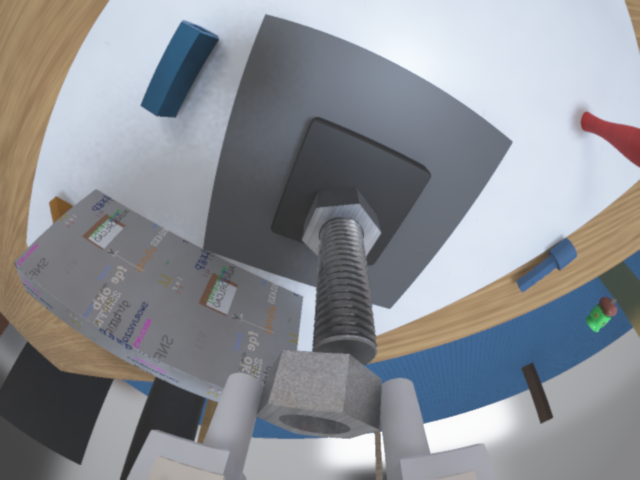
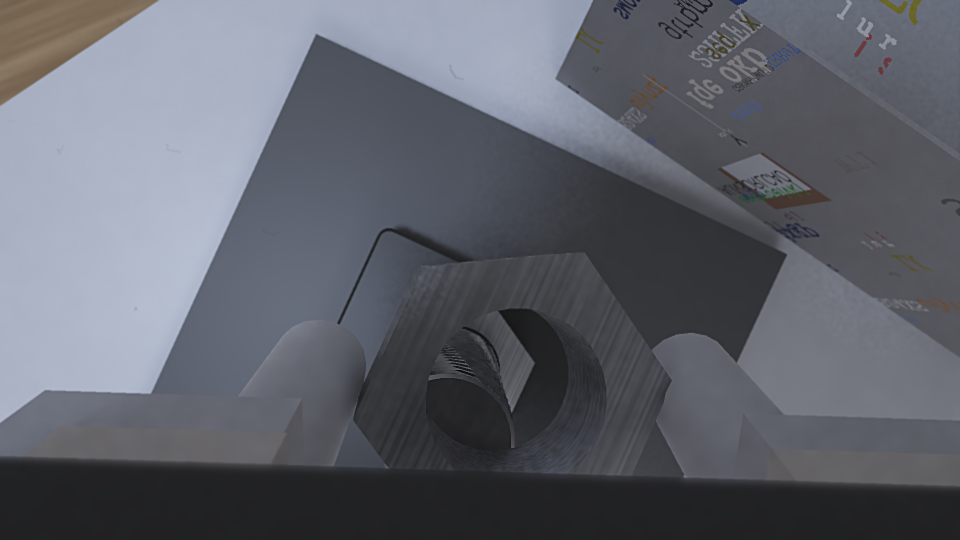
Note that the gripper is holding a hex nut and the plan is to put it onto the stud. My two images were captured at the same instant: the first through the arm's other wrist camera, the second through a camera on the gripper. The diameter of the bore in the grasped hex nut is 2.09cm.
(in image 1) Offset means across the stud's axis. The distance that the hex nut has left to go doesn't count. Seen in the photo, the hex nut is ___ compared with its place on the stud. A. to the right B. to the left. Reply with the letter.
B

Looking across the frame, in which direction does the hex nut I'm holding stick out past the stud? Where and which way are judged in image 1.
To the left.

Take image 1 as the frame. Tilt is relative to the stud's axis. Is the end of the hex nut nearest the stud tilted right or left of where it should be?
right

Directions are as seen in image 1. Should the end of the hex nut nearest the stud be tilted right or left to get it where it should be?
left

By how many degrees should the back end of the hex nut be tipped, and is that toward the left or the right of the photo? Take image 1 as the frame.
6°, toward the right.

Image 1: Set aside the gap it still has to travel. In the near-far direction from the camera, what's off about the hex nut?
It's too far from the camera.

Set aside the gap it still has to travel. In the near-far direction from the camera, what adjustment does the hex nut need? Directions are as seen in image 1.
Move it nearer the camera.

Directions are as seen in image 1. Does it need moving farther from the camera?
No.
